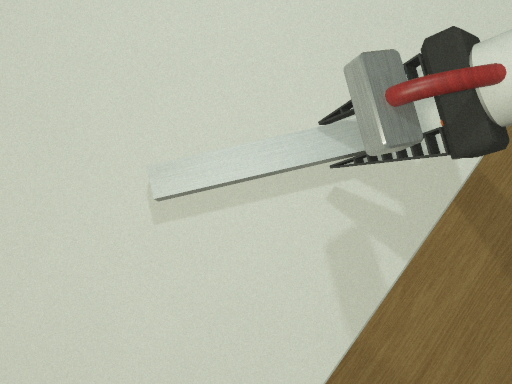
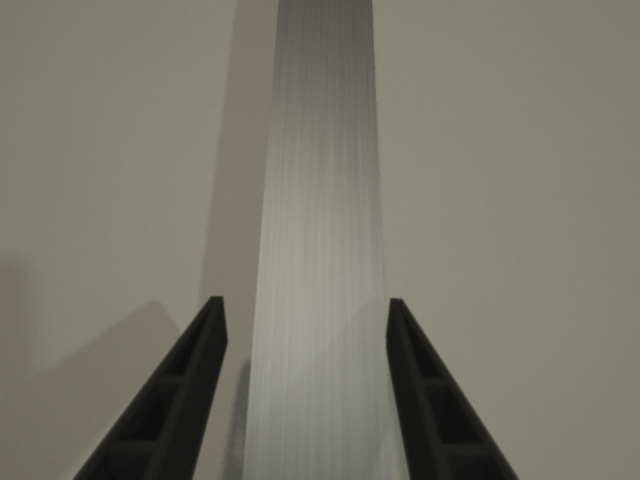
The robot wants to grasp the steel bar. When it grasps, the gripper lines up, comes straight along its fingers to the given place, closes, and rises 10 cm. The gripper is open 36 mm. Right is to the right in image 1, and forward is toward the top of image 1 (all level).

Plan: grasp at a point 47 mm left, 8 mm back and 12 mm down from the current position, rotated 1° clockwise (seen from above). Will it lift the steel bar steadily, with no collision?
Yes.
